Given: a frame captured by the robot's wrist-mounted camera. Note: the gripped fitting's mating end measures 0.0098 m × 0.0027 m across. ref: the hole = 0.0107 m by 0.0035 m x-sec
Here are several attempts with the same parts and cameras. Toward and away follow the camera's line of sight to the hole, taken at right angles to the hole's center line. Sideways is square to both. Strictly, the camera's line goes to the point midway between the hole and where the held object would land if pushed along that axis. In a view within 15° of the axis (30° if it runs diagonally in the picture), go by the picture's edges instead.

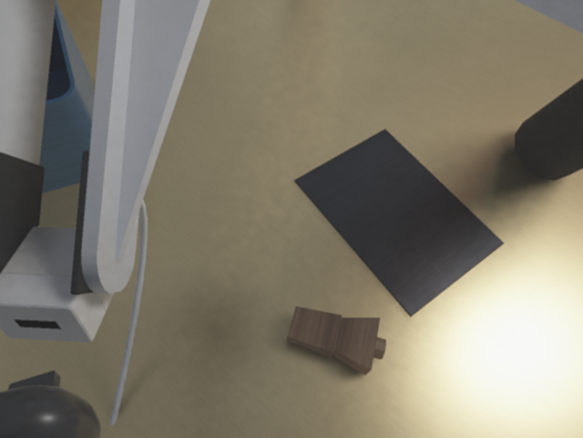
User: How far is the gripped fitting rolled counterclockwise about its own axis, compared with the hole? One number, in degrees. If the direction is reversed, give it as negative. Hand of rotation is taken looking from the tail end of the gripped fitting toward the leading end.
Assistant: +5
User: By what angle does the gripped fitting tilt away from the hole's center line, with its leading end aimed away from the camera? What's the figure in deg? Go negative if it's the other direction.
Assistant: +14
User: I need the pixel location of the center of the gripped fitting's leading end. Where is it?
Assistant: (35, 379)
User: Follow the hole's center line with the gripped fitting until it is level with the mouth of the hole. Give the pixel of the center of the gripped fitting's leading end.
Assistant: (62, 326)

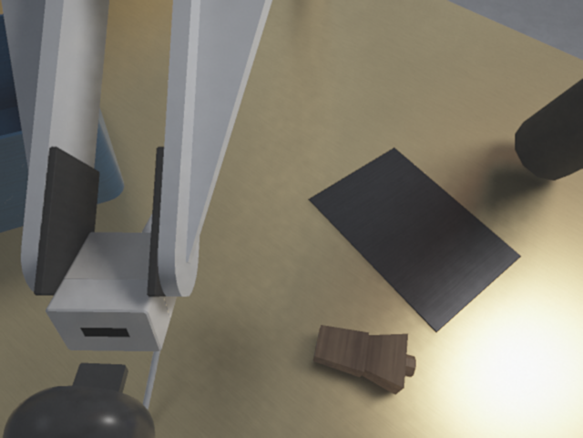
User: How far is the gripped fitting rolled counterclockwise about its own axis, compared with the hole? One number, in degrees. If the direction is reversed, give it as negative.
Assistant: -4
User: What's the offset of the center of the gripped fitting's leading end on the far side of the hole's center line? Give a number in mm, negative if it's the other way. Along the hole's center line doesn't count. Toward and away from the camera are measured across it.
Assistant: +0.1
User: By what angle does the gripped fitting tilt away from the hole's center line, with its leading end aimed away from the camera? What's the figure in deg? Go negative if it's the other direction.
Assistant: -8
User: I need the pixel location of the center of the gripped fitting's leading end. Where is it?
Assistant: (104, 365)
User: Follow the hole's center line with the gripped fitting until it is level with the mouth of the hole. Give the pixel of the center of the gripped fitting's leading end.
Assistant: (116, 335)

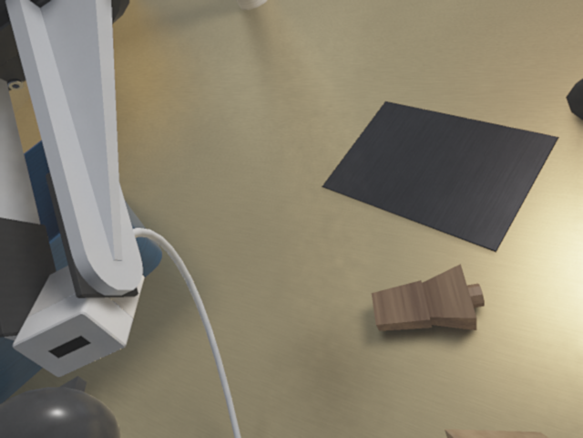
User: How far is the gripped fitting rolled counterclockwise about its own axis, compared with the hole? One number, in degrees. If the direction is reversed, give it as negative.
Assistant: +2
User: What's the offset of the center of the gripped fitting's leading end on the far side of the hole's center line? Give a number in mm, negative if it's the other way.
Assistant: +0.2
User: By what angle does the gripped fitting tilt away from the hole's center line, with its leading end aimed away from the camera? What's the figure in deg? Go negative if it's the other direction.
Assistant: +5
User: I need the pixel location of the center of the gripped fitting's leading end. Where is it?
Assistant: (66, 387)
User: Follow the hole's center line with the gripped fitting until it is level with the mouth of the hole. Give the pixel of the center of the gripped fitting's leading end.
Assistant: (80, 350)

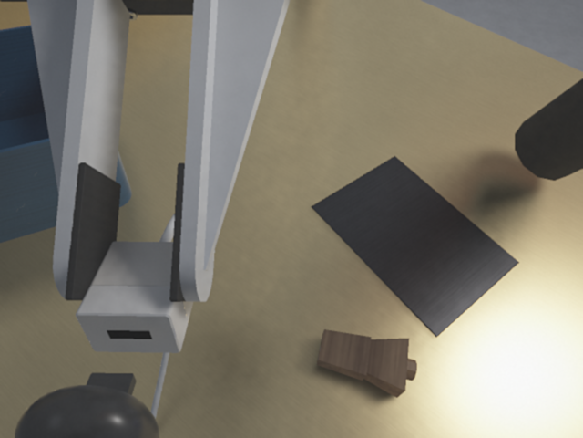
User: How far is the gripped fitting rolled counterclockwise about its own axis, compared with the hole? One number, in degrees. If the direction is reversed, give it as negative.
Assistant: 0
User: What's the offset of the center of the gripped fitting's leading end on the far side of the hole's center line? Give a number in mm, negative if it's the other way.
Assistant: 0.0
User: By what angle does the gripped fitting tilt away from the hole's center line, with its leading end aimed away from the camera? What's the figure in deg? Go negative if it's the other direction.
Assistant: 0
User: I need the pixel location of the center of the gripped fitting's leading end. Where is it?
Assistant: (114, 376)
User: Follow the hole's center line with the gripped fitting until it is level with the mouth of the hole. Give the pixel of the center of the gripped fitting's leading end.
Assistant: (129, 334)

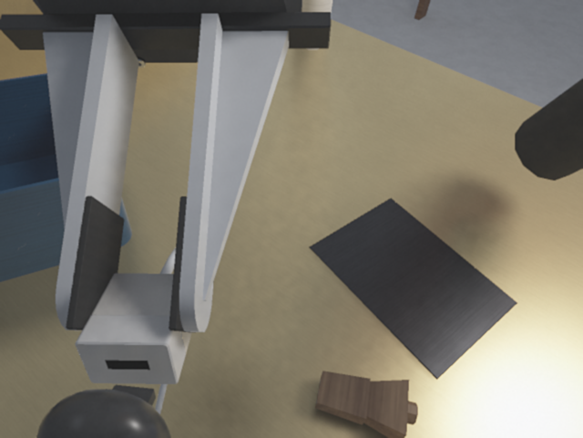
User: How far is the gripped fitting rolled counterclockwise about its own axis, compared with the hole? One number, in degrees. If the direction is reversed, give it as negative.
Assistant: 0
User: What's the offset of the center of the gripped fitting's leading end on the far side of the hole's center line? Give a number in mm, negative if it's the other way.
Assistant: -1.8
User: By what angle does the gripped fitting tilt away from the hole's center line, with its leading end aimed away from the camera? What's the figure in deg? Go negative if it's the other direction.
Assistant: +1
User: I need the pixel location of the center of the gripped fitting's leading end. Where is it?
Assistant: (135, 390)
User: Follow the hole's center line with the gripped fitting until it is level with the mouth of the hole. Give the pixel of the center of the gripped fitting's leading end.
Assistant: (145, 365)

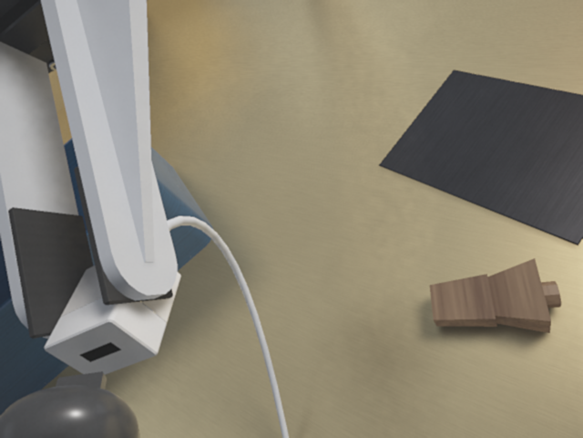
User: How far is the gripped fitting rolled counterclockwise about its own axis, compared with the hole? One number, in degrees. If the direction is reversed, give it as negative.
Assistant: -30
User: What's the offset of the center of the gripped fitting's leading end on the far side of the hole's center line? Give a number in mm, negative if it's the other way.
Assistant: +1.0
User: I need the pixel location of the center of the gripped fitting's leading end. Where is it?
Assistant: (82, 377)
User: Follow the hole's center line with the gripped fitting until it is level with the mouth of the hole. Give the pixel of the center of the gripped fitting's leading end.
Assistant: (93, 352)

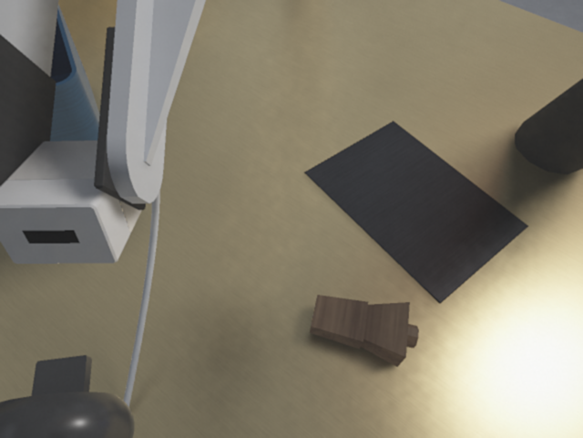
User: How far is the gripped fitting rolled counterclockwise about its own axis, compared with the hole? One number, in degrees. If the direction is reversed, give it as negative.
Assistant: -1
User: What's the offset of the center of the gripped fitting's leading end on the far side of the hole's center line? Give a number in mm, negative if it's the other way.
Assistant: +13.4
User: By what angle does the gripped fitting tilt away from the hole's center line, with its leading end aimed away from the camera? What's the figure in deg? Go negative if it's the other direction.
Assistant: -14
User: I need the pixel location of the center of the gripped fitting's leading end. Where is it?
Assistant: (64, 359)
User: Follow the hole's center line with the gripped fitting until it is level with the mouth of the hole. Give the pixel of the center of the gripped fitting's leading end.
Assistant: (94, 299)

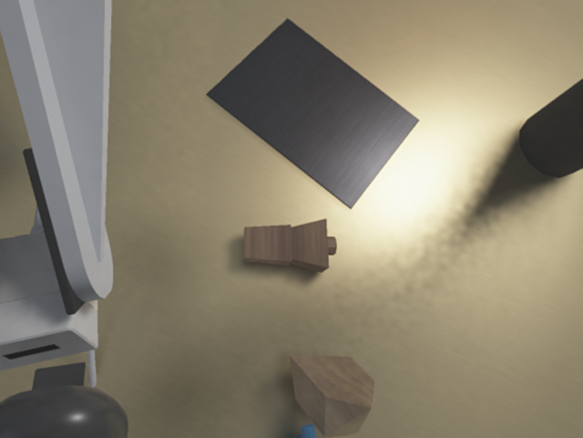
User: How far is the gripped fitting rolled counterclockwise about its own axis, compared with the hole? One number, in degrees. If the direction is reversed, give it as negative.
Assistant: -8
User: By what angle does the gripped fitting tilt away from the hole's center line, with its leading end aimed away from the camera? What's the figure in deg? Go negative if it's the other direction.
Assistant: +6
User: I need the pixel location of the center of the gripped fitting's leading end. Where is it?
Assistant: (62, 367)
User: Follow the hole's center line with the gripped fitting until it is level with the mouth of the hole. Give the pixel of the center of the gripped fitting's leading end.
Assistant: (63, 344)
